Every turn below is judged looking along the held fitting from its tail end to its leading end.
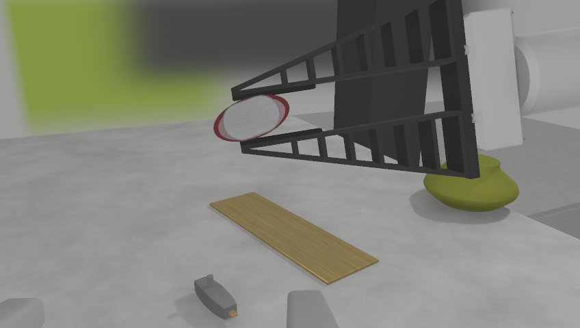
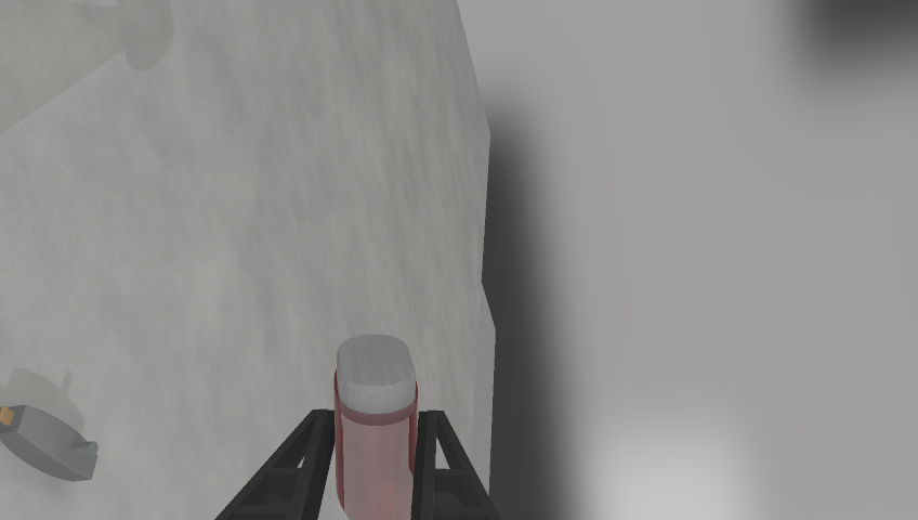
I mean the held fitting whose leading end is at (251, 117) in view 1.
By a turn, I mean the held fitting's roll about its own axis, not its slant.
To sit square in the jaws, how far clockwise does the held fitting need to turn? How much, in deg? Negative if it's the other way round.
-11
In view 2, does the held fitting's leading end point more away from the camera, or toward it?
Toward
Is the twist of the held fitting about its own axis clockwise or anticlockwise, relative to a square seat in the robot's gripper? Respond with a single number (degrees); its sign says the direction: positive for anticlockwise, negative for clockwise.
-11
